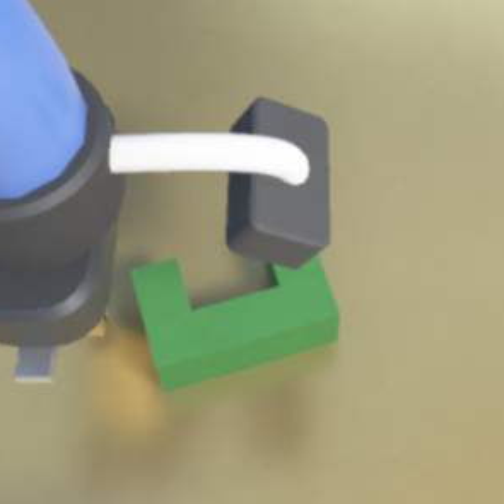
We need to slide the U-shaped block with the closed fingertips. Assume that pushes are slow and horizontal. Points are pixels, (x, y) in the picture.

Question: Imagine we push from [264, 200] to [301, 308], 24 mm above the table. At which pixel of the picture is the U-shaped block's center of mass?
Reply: [238, 314]

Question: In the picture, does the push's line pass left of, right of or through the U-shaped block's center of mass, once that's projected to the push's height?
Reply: Right of it

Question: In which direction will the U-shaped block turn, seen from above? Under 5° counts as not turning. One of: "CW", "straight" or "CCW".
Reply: CW
